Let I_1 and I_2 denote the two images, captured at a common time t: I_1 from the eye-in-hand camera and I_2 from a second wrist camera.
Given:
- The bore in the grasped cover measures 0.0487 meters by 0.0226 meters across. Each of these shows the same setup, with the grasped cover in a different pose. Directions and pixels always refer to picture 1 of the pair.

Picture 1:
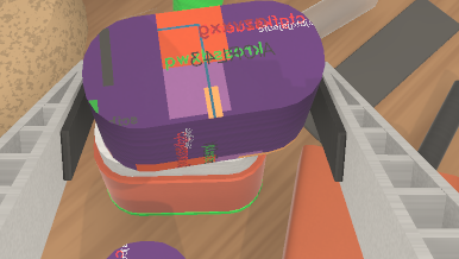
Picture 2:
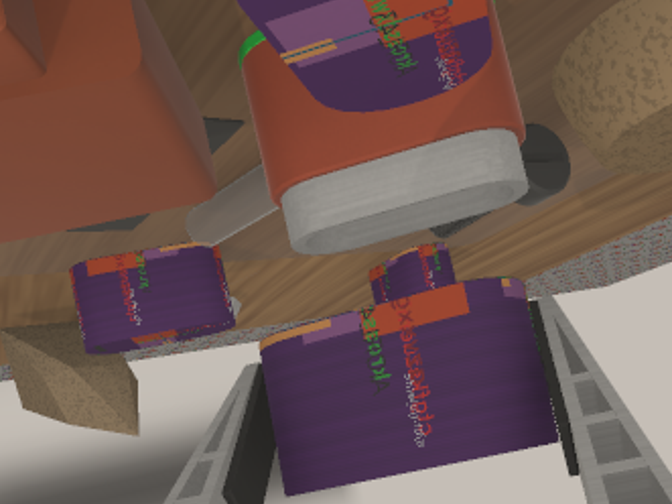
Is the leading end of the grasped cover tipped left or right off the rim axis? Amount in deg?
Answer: 1° left
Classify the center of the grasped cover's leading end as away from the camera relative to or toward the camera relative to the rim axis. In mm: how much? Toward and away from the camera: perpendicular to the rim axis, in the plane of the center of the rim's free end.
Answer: 5.3 mm toward
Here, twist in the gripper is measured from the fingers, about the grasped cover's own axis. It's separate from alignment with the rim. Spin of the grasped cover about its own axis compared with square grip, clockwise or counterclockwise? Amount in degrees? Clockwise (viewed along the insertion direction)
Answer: 9° counterclockwise
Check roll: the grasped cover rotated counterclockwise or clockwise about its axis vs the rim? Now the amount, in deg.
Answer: 8° counterclockwise

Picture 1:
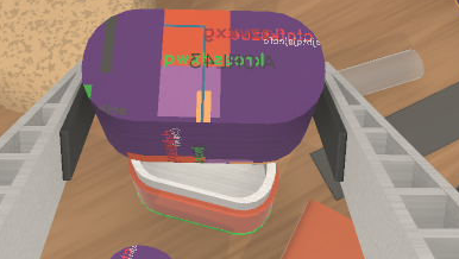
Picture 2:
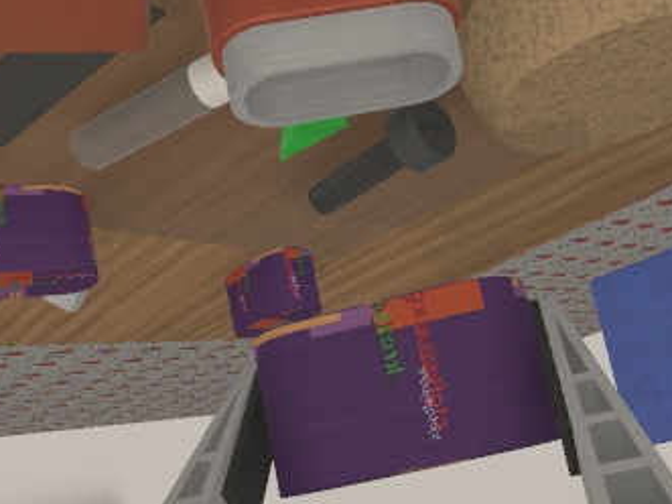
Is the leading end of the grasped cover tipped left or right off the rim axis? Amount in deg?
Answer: 0°
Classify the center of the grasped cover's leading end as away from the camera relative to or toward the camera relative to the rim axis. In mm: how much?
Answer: 2.7 mm toward
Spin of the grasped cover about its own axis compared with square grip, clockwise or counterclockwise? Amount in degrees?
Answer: 1° clockwise
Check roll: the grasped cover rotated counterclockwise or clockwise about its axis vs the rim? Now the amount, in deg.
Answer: 13° counterclockwise

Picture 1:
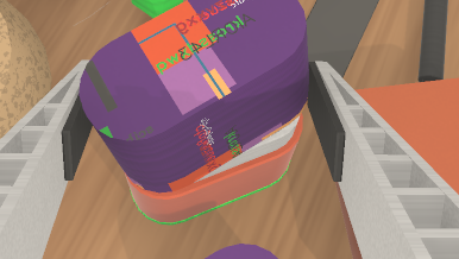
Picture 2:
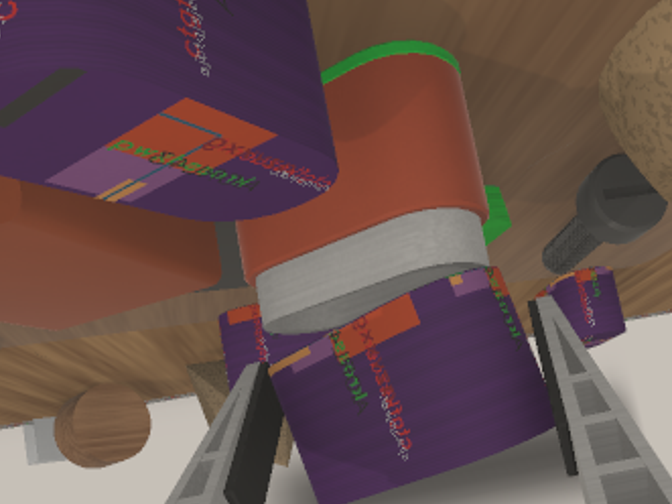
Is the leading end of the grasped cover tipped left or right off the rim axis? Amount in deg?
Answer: 10° right
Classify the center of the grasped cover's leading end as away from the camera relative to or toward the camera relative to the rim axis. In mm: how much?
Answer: 0.0 mm
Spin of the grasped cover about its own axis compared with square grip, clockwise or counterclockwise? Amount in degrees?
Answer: 30° counterclockwise
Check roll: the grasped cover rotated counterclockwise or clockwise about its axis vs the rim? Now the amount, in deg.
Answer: 8° counterclockwise

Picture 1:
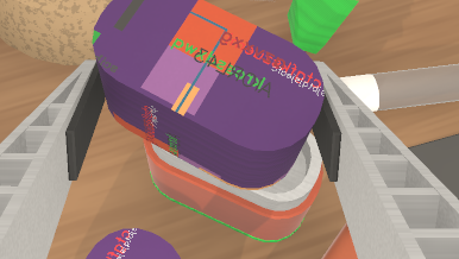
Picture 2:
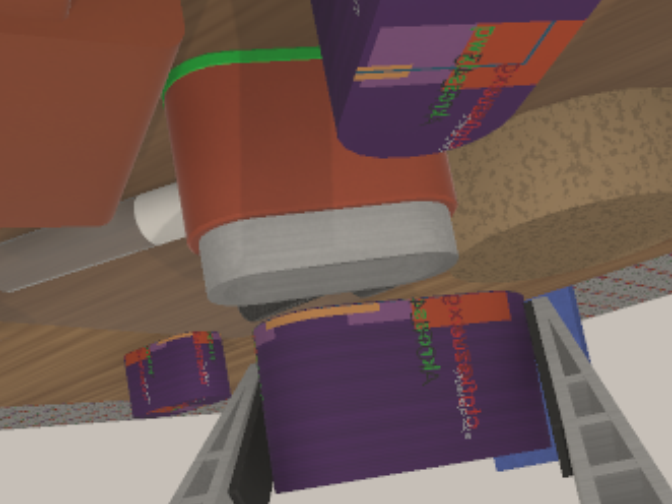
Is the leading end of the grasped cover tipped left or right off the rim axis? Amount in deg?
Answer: 2° left
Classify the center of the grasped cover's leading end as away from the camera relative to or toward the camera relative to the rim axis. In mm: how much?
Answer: 3.3 mm away
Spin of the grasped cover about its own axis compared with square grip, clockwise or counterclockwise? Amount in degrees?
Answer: 28° clockwise
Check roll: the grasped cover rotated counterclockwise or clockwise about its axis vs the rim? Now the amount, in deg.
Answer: 4° clockwise

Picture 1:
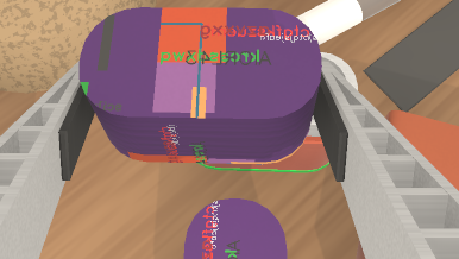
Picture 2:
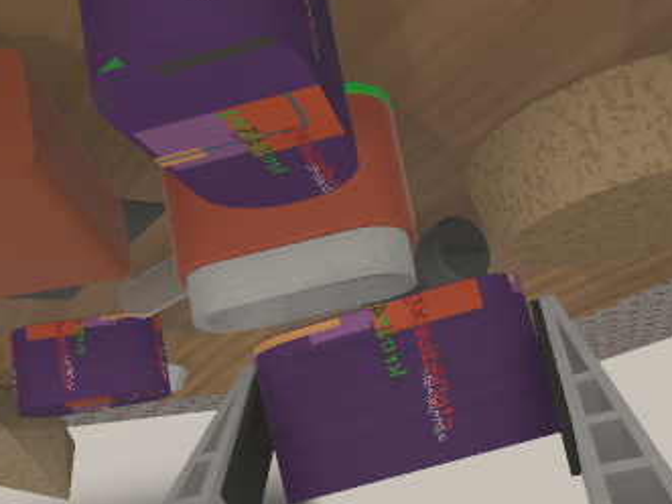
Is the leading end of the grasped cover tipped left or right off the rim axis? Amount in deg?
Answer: 4° right
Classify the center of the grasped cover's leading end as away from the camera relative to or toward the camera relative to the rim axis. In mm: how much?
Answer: 14.2 mm toward
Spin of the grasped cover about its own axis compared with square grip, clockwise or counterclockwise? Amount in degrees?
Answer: 2° clockwise
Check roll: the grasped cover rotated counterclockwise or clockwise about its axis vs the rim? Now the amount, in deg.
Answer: 0°
